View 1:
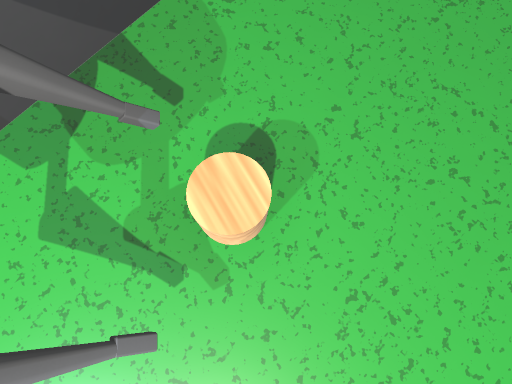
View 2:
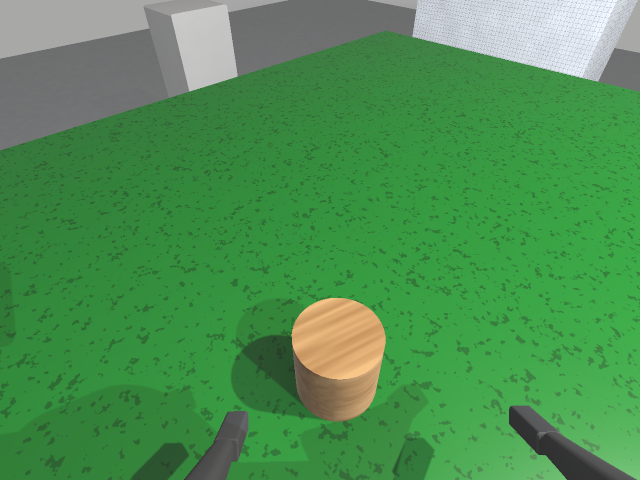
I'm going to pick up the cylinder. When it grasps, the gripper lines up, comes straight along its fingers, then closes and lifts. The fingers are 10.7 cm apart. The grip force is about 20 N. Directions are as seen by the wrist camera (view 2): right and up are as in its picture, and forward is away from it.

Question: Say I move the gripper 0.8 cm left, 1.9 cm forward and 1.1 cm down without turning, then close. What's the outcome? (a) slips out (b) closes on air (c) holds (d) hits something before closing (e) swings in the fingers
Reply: b

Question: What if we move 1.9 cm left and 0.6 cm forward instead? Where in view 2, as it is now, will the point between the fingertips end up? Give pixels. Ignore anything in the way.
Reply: (331, 411)
